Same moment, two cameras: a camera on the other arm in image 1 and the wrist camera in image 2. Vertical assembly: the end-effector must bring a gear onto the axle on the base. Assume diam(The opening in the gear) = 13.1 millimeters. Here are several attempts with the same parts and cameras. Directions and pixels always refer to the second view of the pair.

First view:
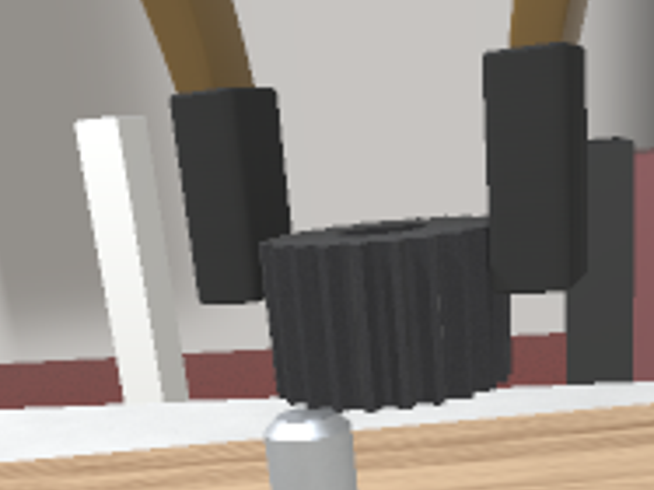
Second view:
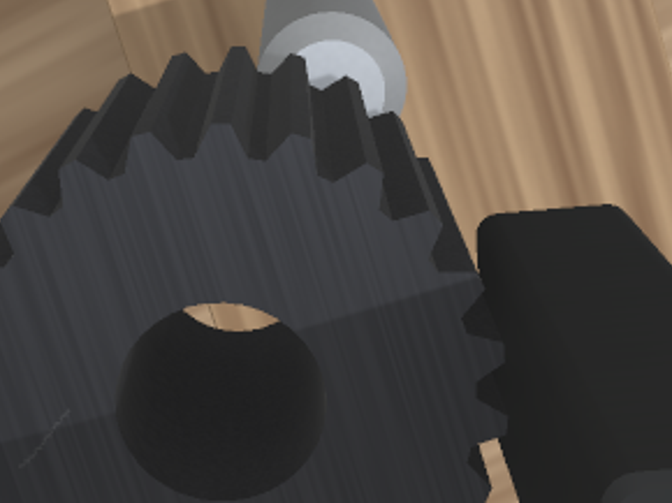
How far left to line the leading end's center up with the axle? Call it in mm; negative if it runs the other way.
-7.7
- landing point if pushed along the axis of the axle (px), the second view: [238, 247]

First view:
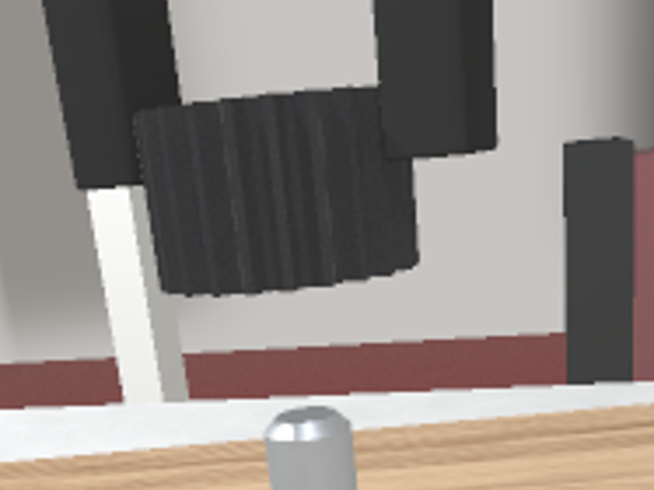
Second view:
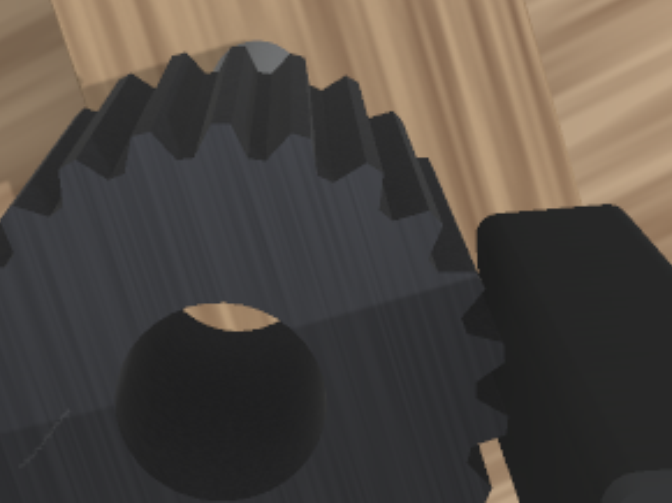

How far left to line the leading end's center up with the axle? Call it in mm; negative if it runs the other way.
0.0
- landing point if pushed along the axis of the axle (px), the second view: [247, 176]

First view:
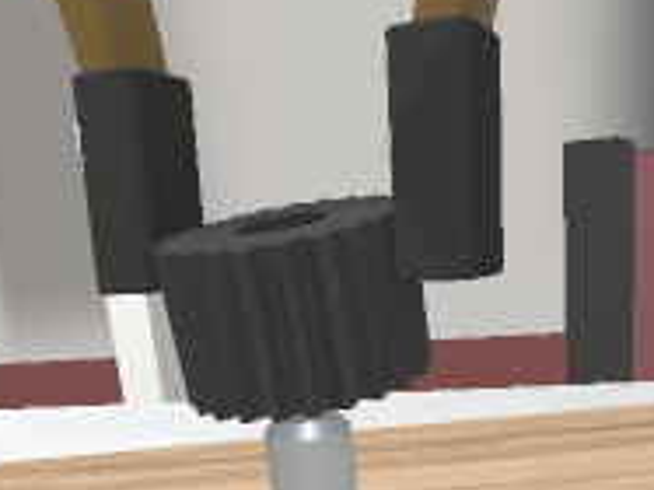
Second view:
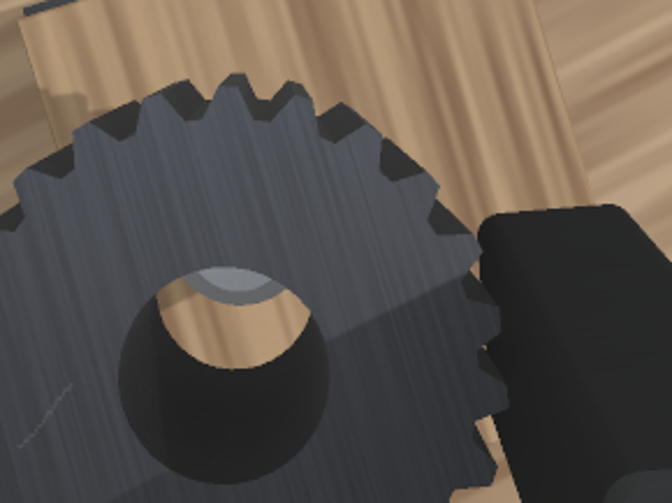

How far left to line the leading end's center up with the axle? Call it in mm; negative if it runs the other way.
0.5
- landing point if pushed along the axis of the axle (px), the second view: [238, 269]

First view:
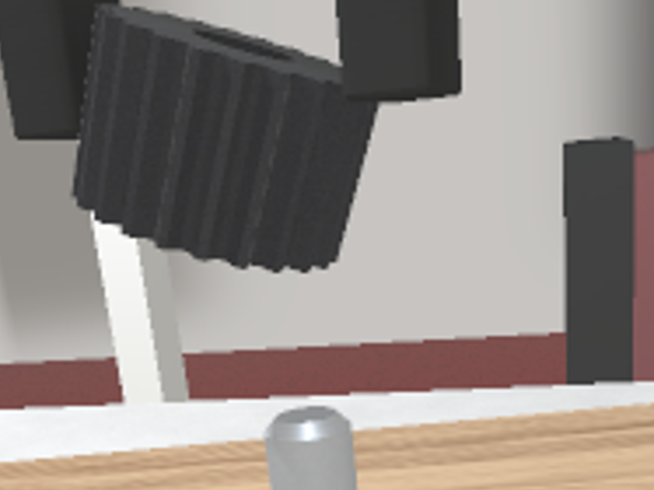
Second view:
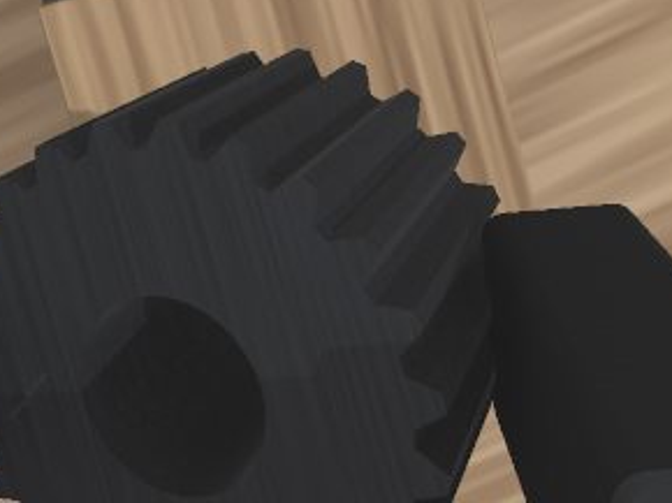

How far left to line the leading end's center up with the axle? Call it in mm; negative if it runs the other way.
7.6
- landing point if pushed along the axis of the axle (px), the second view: [298, 160]

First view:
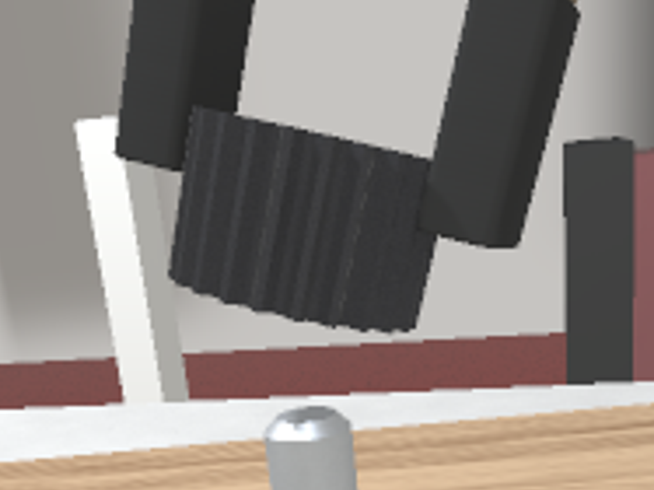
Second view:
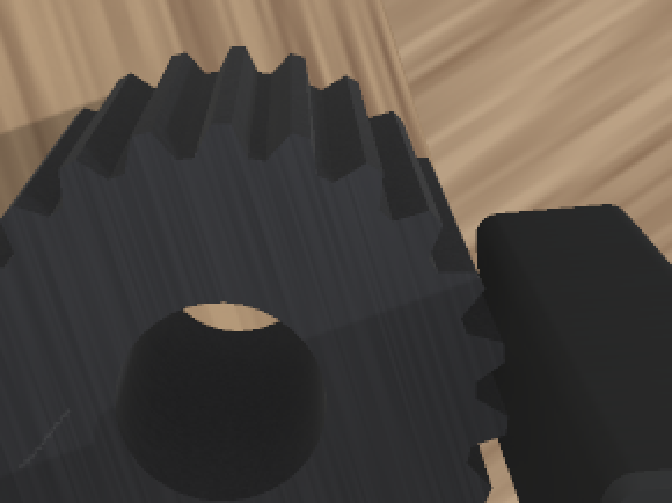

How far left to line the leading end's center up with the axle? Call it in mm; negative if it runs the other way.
1.5
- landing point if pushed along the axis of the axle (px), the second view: [202, 215]

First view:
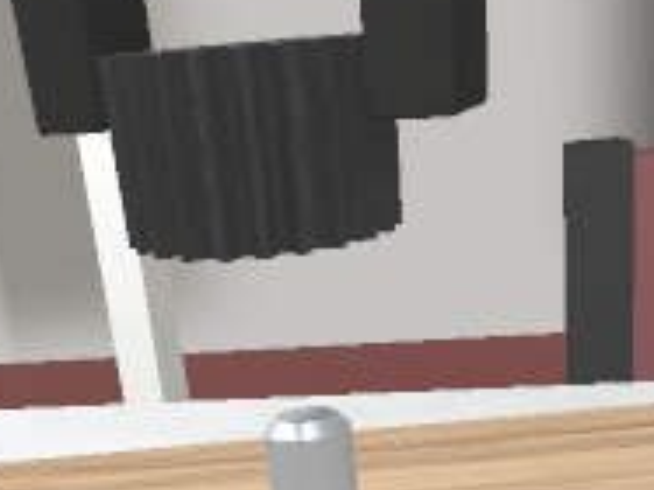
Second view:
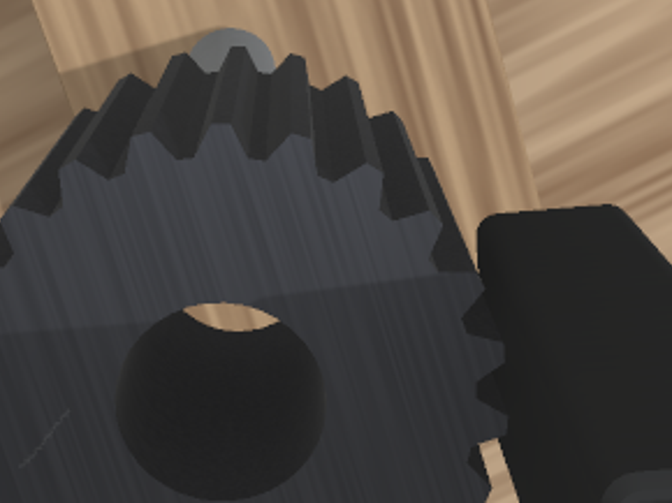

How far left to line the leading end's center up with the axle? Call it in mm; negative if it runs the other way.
0.0
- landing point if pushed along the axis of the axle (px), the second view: [233, 135]
